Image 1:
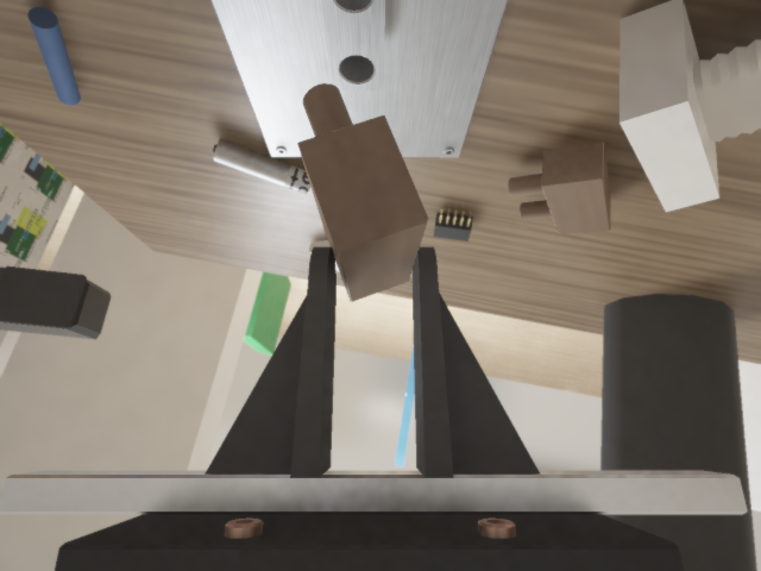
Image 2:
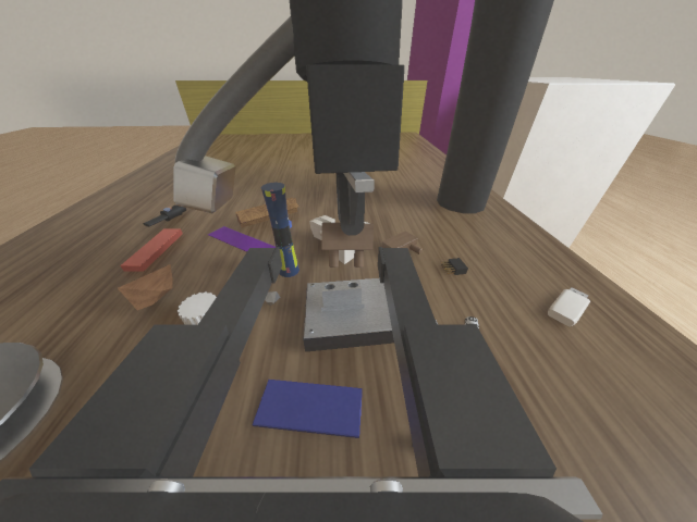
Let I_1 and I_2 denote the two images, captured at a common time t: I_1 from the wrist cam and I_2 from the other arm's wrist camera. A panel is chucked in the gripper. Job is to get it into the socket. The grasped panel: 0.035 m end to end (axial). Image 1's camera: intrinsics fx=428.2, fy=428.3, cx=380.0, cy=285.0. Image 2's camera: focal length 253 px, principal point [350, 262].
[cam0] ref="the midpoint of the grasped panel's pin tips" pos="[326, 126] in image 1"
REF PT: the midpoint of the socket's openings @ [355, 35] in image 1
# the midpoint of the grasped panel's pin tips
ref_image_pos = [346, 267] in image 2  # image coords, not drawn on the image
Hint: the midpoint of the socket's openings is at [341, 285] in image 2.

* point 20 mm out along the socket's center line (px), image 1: [353, 108]
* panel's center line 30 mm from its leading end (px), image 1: [373, 249]
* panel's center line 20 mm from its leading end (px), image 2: [346, 242]
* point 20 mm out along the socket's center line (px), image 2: [340, 265]
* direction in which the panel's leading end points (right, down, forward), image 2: [-0.02, 0.99, 0.13]
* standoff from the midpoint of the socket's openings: 2.12 cm
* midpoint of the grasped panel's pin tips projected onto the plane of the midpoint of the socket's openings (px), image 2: [347, 289]
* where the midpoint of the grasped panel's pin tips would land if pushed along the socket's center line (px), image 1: [329, 50]
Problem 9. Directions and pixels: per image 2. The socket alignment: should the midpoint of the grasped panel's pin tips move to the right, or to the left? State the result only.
left
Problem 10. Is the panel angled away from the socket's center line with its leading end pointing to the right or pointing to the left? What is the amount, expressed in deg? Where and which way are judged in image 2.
left, 3 degrees
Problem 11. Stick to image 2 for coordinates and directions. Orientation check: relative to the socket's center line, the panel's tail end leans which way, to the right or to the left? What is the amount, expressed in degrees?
right, 3 degrees
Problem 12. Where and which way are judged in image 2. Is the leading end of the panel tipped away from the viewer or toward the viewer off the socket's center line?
toward
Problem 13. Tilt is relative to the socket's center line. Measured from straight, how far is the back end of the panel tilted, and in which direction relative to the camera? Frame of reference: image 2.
21°, away from the camera
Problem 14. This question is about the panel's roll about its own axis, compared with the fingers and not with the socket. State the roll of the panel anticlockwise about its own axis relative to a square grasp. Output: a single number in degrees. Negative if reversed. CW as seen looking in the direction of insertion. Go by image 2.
-1
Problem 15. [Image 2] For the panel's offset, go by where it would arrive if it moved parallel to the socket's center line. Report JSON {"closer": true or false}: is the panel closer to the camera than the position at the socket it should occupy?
{"closer": true}
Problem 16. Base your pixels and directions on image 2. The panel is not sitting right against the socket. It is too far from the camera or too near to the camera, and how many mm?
Too near to the camera, by 5.8 mm.
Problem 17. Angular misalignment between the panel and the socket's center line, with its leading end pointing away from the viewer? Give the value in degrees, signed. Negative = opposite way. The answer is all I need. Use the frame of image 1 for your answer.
-2
